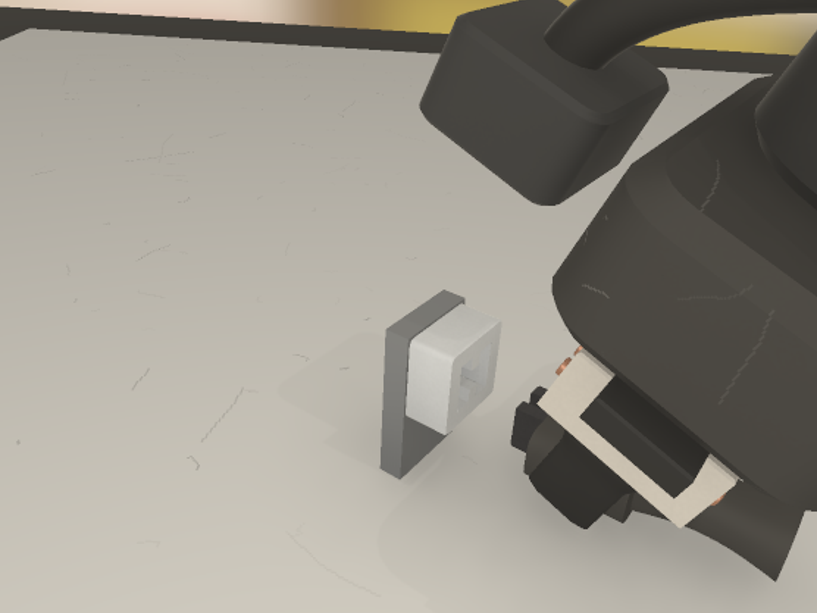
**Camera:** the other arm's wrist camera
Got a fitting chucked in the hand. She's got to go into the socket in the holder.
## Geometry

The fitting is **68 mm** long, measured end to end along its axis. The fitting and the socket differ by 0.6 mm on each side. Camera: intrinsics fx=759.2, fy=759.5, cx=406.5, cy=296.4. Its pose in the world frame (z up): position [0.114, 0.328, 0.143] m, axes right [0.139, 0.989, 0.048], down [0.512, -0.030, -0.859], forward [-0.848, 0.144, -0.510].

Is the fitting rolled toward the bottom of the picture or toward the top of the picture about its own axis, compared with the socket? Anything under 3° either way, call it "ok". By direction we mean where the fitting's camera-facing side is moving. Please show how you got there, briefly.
Across its tip, its midline runs from (521, 431) to (526, 397)
Matched to the socket, that would run from (521, 431) to (526, 397)
So it's rolled about 0°
Answer: ok
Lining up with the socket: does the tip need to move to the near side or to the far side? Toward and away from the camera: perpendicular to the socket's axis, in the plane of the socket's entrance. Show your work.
Tip at (523, 414), socket at (474, 377)
Gap along the axis ≈ 8.2 mm
Pushed straight in, it lands at (497, 402)
Its miss has a component of 31.2 px to the far side
Scale that way ≈ 1.4 px/mm
Offset = 31.2 / 1.4 = 22.3 mm
Answer: near side
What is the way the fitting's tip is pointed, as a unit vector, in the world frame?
[-0.70, -0.72, 0.00]
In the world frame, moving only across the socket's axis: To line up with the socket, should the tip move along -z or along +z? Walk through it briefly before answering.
Move toward the bottom of the picture ≈ -3.4 mm, along [0.46, -0.45, -0.76]
Move to the far side ≈ -22.2 mm, along [-0.55, 0.53, -0.65]
z: -3.4 × -0.76 + -22.2 × -0.65 = 17.0 mm
Answer: +z
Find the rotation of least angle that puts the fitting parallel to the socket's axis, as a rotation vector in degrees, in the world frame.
[0, 0, 0]
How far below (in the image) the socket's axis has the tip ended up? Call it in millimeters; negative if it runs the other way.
3.4
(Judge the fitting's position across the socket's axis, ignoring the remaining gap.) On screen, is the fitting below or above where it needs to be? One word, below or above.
below
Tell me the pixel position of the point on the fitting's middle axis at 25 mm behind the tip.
(612, 456)
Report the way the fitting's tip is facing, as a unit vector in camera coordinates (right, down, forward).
[-0.81, -0.34, 0.49]
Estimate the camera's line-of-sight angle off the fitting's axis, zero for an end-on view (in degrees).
72
